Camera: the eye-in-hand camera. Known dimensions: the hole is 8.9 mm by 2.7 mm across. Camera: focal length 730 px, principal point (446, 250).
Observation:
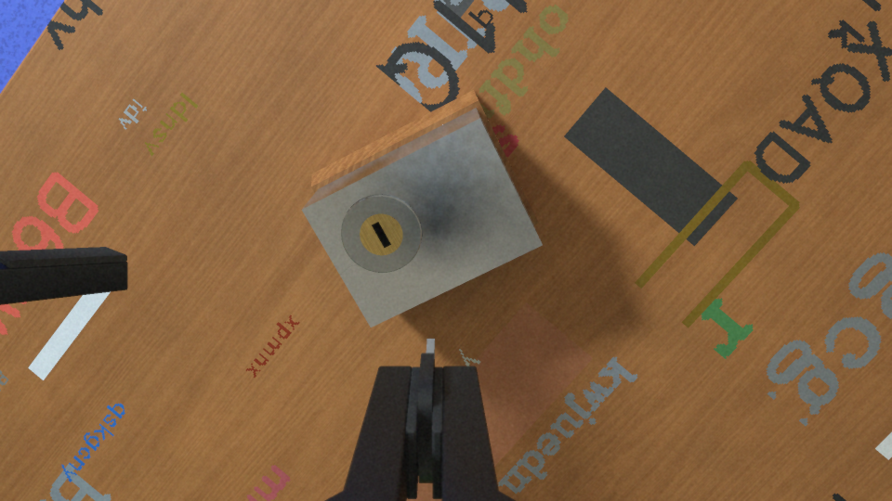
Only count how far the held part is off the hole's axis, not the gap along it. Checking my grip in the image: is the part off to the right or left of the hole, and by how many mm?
Right, 20.6 mm

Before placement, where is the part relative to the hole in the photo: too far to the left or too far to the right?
It's too far to the right.

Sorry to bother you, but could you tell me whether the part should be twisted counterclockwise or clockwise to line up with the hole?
Counterclockwise

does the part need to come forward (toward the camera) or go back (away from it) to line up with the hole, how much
forward, 17.6 mm

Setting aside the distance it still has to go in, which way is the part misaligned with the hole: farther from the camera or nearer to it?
Farther
